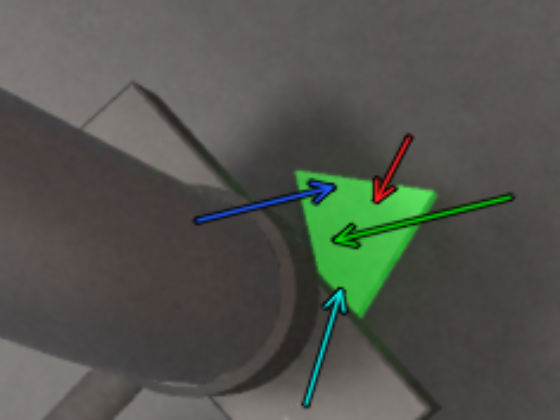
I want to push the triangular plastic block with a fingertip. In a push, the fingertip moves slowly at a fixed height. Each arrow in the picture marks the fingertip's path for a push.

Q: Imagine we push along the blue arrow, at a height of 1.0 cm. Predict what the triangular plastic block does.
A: It slides, and turns clockwise by about 25° (seen from above).
